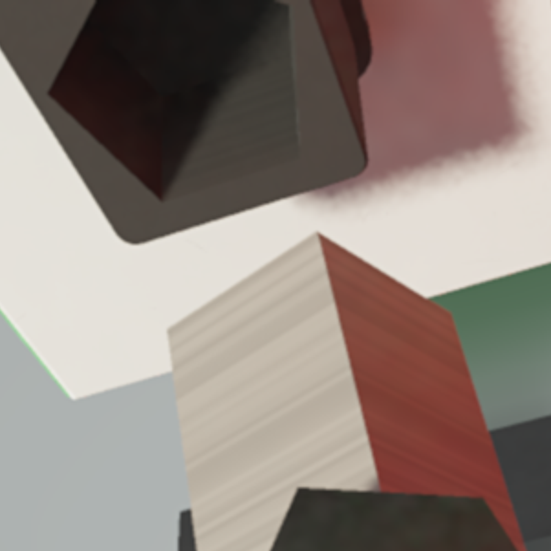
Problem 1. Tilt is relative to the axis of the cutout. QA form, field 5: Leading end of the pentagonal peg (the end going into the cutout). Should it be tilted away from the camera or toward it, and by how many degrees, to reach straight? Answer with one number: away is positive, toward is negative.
-2°
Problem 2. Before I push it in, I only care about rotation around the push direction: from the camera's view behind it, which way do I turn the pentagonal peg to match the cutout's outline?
Counterclockwise
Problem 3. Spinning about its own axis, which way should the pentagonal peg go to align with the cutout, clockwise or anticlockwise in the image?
It should go anticlockwise.
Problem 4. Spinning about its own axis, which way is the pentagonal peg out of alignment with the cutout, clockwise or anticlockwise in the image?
It's out clockwise.
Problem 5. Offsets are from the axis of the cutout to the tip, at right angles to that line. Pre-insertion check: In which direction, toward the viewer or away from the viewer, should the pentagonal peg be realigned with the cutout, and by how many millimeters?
Toward the viewer, 4.8 mm
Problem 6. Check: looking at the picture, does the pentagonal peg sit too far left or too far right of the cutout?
Too far right
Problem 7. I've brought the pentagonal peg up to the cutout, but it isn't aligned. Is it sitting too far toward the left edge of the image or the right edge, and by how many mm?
The right edge, 10.4 mm
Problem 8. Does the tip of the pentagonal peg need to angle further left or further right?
Further right
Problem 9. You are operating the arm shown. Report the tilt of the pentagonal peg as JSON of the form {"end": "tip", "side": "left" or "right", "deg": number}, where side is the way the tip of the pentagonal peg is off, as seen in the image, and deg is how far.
{"end": "tip", "side": "left", "deg": 6}
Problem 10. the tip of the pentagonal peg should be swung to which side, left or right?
right
